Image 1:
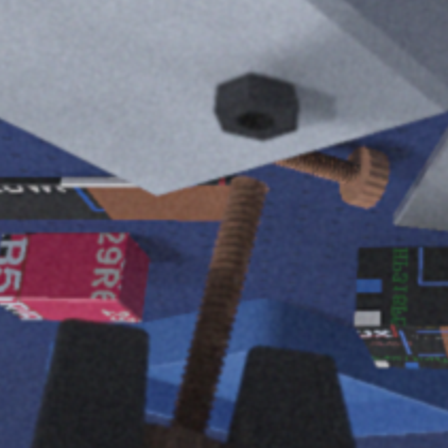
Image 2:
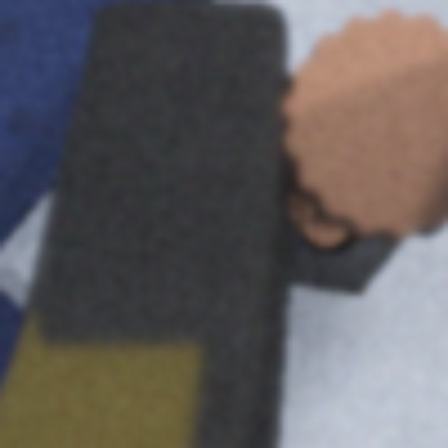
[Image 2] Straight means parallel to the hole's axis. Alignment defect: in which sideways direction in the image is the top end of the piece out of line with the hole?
Right
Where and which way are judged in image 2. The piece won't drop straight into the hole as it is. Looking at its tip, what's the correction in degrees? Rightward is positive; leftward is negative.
+8°
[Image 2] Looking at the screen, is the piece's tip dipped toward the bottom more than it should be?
Yes
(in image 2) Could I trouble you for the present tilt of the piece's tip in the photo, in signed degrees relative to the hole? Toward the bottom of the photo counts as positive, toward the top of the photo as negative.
+3°
